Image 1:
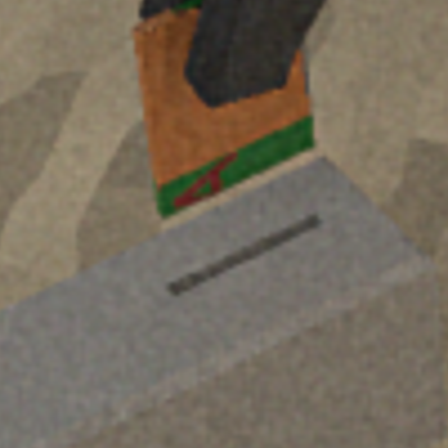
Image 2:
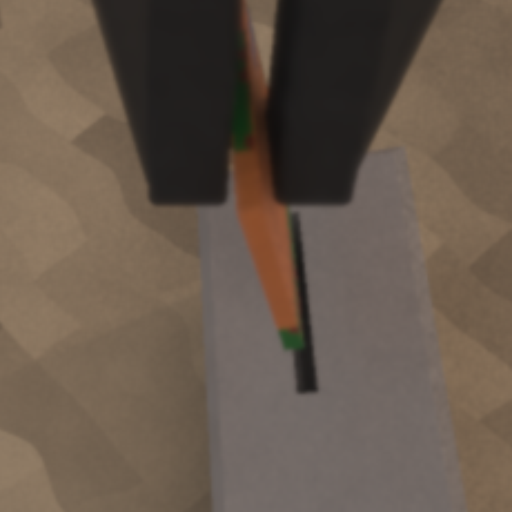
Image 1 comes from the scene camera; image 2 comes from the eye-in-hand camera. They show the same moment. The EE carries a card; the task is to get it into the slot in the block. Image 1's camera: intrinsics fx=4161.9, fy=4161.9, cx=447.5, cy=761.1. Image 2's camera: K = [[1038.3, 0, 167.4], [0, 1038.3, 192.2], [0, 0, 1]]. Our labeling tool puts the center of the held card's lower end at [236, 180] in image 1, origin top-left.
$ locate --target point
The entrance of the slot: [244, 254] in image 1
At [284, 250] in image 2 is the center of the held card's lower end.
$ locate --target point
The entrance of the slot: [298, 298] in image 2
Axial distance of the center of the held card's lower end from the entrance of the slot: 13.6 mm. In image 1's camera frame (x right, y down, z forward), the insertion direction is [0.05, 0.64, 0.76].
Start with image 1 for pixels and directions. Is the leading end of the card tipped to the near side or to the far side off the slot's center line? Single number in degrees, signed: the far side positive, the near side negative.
0

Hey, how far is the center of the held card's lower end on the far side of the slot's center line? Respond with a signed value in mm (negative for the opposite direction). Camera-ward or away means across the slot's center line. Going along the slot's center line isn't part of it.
0.0
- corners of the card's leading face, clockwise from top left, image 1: [157, 212], [307, 140], [315, 148], [165, 220]
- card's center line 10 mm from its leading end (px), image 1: [230, 123]
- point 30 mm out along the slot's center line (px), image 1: [225, 87]
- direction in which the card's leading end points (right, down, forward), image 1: [0.05, 0.65, 0.76]
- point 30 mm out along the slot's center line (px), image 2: [265, 179]
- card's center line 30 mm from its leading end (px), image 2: [243, 102]
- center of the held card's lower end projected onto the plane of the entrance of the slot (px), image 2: [297, 298]
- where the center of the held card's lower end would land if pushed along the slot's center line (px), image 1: [245, 254]

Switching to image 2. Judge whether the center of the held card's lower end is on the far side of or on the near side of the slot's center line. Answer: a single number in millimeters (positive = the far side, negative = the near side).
+0.1
